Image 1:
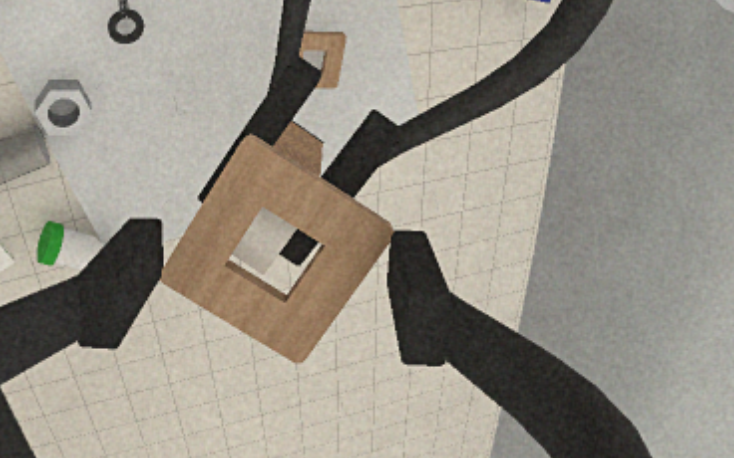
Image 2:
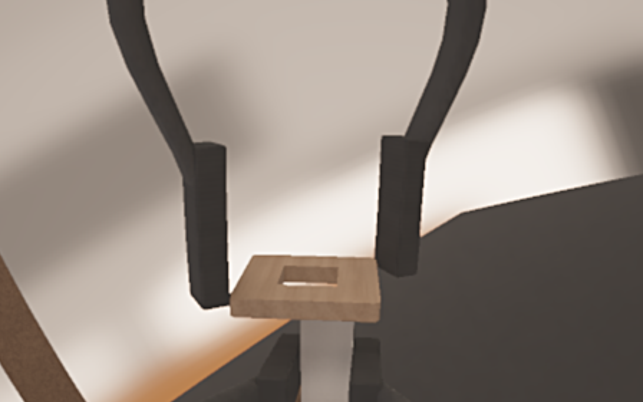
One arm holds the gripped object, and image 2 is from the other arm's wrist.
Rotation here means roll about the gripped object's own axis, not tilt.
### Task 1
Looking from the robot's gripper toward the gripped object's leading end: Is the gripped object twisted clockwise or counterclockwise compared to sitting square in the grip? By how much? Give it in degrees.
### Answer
31° clockwise
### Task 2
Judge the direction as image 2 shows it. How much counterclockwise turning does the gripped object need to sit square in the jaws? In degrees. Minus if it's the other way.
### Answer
31
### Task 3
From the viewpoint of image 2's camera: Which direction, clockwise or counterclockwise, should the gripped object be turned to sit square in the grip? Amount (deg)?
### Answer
31° counterclockwise
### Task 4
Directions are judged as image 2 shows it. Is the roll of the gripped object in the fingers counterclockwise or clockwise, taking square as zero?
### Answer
clockwise
